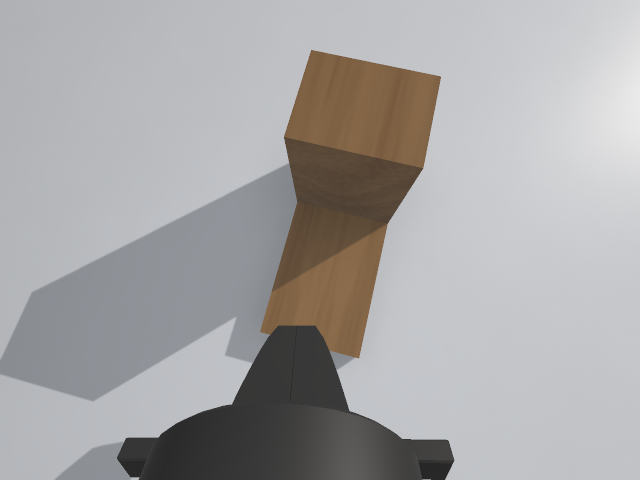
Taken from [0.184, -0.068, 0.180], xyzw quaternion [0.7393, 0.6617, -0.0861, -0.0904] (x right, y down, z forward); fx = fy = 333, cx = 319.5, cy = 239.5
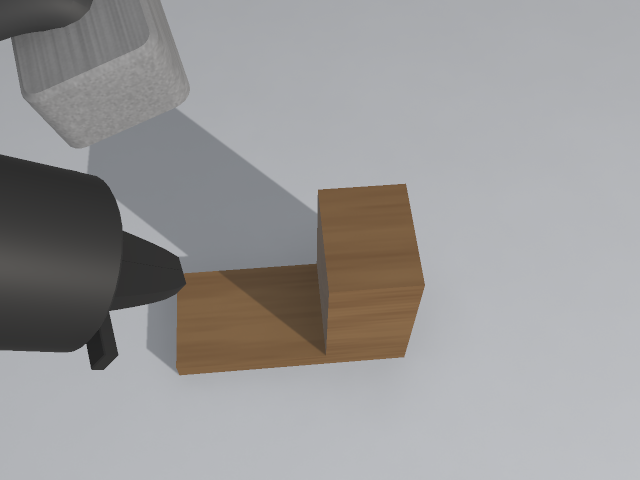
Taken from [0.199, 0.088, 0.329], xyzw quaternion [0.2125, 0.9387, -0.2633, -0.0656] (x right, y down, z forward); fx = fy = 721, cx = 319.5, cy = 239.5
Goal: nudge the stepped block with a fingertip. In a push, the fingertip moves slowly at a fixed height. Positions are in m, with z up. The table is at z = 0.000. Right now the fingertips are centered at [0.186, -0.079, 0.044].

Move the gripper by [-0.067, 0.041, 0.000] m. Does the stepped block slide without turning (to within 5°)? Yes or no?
No

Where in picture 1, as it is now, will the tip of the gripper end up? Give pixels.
[374, 166]

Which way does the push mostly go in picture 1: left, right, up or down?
up

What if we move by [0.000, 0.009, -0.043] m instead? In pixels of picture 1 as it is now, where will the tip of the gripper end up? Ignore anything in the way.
[320, 328]

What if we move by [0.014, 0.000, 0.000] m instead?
[300, 368]

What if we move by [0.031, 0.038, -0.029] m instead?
[389, 390]

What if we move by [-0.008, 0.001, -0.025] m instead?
[301, 313]

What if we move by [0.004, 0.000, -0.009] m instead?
[299, 341]

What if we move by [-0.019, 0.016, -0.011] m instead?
[331, 282]

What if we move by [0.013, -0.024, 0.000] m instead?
[239, 374]
